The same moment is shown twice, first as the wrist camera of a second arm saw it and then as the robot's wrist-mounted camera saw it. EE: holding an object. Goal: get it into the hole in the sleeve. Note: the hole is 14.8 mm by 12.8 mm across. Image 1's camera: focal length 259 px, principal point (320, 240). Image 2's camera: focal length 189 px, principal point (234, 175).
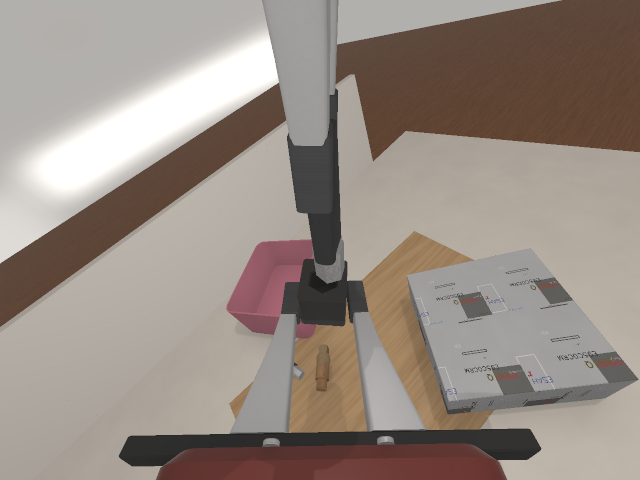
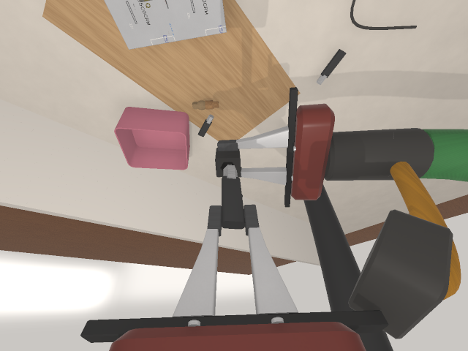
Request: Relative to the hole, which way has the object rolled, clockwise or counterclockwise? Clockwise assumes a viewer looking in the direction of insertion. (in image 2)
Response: Clockwise

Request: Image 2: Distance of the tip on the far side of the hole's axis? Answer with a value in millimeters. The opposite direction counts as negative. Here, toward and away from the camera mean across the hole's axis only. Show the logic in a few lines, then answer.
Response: Image 2: tip at (230, 169), hole at (228, 167)
Image 1: tip at (330, 272), hole at (323, 279)
Let g be the gap along the axis, d the offset away from image 2's camera, and s the offset to the right in image 2
s ≈ 2.0 mm
In image 2 it looks 1.7 mm out along the axis: 0.55 g + 0.83 d - 0.01 s = 1.7
In image 1 it looks 3.4 mm across the axis (right is positive): -0.99 d - 0.15 s = 3.4
Solving: g = 8.8 mm, d = -3.7 mm
Answer: -3.7

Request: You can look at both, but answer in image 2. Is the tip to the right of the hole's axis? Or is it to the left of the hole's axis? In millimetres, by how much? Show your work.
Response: Tip at (230, 169), hole at (228, 167)
Gap along the axis ≈ 8.7 mm
Pushed straight in, it lands at (230, 164)
Its miss has a component of 2.0 px right
Scale that way ≈ 0.98 px/mm
Offset = 2.0 / 0.98 = 2.0 mm
Answer: 2.0 mm right

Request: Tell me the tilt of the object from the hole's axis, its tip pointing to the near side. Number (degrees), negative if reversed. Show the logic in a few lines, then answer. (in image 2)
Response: Tip at (230, 169)
50 mm back along its center line: (232, 208)
If it were straight, that would be at (230, 206)
The difference has a component of 1.9 px to the far side
At about 0.93 px/mm, that's 1.9 / 0.93 = 2.0 mm
Its back end leans asin(2.0 / 50) = 2° that way, so its tip points to the near side
Answer: 2

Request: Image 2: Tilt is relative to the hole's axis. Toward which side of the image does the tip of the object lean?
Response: Left
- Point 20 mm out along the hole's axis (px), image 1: (322, 252)
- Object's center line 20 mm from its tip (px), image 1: (327, 242)
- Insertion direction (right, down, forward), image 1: [0.04, 0.70, 0.71]
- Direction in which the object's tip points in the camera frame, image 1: [0.08, 0.68, 0.73]
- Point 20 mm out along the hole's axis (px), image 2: (228, 179)
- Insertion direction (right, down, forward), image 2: [-0.03, -0.59, 0.81]
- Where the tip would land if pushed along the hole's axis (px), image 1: (330, 283)

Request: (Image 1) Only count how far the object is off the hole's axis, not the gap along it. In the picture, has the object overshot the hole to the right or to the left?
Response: It has overshot to the right.

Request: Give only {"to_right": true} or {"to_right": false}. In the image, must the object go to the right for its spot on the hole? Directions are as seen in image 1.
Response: {"to_right": false}
